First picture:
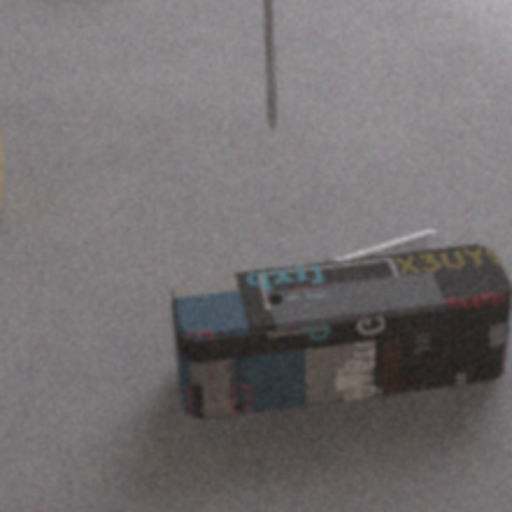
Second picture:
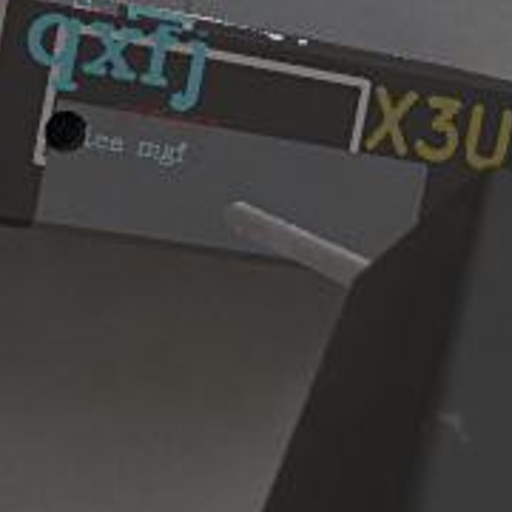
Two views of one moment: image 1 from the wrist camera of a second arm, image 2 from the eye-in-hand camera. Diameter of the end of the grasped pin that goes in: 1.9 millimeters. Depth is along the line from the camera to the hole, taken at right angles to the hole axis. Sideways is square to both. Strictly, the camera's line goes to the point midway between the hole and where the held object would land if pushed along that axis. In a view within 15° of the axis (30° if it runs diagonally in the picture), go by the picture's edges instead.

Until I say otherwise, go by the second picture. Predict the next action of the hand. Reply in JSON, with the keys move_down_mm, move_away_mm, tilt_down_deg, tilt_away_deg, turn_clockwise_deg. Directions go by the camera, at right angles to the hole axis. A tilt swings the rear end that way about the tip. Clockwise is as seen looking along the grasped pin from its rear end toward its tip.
{"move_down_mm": -0.2, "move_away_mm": -0.6, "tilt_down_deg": 0, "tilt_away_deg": 0, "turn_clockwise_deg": 0}
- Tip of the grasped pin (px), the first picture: [272, 131]
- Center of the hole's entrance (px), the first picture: [275, 299]
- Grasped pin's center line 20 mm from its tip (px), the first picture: [269, 36]
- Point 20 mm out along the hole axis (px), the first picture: [272, 220]
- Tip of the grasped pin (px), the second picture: [224, 209]
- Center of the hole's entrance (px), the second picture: [65, 131]
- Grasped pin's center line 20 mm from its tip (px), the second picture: [328, 259]
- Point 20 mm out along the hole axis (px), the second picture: [133, 163]
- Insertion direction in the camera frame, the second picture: [-0.46, -0.14, 0.88]
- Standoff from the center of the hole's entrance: 0.0405 m
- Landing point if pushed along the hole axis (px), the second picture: [70, 137]
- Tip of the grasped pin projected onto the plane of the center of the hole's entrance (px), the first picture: [278, 300]
